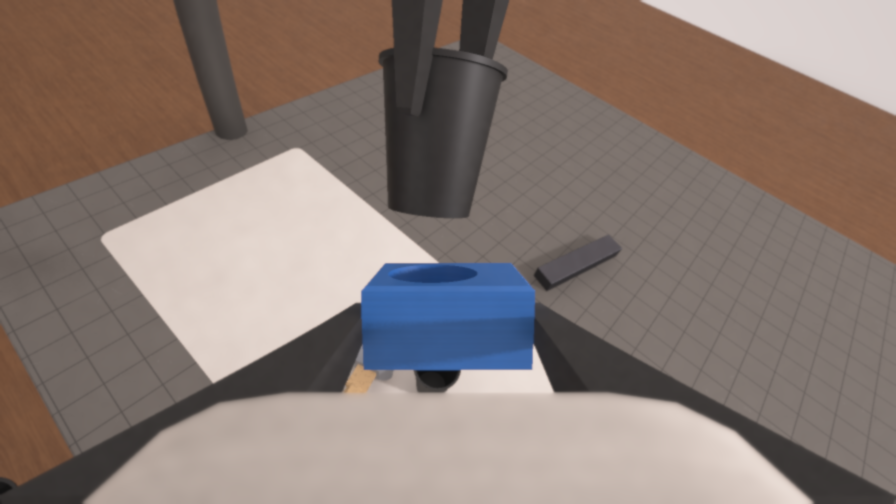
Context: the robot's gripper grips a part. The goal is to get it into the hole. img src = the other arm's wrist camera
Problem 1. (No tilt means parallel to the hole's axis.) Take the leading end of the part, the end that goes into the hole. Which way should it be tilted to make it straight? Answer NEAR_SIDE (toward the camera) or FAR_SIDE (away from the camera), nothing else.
NEAR_SIDE
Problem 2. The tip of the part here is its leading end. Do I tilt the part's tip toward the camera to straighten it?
Yes.
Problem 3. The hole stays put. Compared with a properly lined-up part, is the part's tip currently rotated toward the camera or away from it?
The tip is rotated 4.4° away from the camera.
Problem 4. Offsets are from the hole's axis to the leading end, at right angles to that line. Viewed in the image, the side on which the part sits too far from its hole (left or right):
Left
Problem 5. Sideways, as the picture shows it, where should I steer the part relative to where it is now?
Further right
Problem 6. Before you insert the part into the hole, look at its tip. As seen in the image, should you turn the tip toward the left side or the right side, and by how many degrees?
The right side, 6.2 degrees
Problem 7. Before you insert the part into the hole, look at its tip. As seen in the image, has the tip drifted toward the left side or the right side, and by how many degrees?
The left side, 6.2 degrees
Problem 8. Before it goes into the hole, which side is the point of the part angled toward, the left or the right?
It's angled toward the left.
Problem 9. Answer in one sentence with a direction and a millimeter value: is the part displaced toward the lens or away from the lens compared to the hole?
It is displaced 5.3 mm away from the lens.
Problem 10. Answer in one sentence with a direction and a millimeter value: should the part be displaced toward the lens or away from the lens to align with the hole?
It should be displaced 5.3 mm toward the lens.
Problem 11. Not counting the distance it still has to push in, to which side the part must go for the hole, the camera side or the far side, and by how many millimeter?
To the camera side, 5.3 mm.
